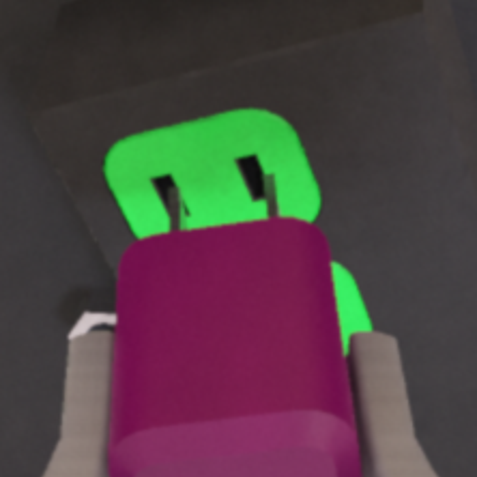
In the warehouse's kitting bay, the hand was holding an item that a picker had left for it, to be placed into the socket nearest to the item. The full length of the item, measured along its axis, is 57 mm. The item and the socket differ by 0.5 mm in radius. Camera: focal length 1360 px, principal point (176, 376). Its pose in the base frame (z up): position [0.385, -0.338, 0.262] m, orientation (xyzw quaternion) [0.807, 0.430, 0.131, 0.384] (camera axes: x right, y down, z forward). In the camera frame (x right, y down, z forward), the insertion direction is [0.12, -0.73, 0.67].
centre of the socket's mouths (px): (211, 188)
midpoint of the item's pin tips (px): (224, 198)
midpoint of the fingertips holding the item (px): (231, 347)
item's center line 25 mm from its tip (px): (230, 314)
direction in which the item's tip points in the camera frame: [0.00, -0.66, 0.75]
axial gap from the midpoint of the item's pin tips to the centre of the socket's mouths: 8 mm
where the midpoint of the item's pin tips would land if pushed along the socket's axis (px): (230, 162)
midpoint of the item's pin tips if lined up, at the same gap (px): (206, 224)
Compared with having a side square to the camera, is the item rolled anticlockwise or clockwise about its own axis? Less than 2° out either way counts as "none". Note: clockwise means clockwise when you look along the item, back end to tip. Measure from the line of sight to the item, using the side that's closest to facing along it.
anticlockwise
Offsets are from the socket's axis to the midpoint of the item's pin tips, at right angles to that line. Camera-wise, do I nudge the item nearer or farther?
farther
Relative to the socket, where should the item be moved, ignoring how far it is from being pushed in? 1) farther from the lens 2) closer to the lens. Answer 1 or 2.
1
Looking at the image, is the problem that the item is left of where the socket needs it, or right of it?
It's right of it.
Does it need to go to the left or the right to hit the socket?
left
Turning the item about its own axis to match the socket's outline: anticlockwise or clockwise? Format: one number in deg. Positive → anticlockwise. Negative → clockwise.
11.3
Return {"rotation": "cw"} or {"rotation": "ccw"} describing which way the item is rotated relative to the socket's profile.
{"rotation": "cw"}
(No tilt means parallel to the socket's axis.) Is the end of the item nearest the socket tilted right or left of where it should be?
left
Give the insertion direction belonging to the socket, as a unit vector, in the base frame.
[0.00, 0.00, -1.00]
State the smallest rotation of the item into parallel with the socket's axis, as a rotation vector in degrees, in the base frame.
[9, 1, 0]
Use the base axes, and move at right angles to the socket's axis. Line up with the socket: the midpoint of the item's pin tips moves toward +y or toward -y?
-y
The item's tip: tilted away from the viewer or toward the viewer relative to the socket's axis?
away
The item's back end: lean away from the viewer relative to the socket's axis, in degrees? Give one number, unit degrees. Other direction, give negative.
-7.0
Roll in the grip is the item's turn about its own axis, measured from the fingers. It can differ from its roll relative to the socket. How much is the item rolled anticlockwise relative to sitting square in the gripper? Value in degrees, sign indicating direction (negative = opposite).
9.7
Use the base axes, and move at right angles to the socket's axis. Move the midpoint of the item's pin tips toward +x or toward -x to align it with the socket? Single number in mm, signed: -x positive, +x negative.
-2
